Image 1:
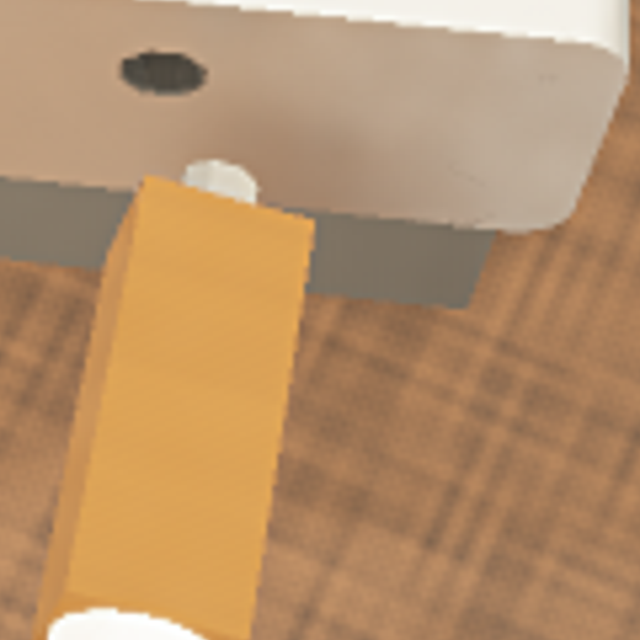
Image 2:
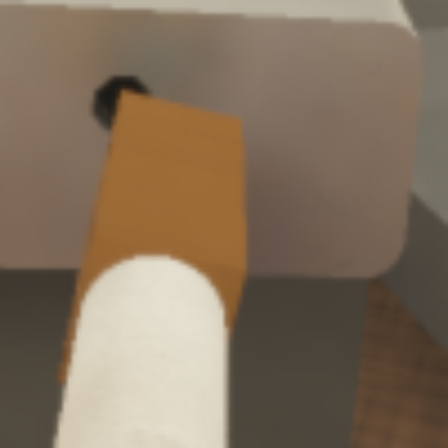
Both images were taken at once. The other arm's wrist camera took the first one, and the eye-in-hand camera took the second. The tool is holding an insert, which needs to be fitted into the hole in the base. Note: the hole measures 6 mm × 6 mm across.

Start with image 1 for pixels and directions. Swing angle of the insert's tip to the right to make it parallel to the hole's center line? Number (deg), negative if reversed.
-5
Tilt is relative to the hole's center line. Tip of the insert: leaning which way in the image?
Right
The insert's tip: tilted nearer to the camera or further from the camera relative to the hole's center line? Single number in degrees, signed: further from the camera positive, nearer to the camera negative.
5
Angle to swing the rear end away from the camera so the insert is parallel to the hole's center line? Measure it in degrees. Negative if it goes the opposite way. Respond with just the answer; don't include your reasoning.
5
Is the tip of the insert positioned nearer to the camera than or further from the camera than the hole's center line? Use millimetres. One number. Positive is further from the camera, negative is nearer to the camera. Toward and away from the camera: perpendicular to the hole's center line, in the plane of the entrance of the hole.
0.5
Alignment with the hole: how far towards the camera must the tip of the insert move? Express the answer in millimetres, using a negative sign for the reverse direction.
0.5
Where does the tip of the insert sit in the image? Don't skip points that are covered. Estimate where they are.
[218, 181]
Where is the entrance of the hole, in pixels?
[162, 74]
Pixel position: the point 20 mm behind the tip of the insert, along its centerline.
[178, 409]
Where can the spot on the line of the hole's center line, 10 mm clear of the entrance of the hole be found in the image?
[153, 187]
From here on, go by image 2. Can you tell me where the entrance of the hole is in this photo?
[122, 104]
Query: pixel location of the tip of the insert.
[169, 144]
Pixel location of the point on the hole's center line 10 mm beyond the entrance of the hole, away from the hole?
[123, 145]
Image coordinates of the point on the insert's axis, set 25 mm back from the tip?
[159, 248]
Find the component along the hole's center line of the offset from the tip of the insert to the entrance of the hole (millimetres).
8.7
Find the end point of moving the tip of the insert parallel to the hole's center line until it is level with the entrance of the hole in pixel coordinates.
[165, 108]
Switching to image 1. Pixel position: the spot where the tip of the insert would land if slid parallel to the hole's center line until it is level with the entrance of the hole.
[226, 82]
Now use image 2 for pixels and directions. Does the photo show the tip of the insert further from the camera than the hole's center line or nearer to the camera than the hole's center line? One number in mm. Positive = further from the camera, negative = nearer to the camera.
1.0
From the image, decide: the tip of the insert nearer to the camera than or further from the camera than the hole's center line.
further
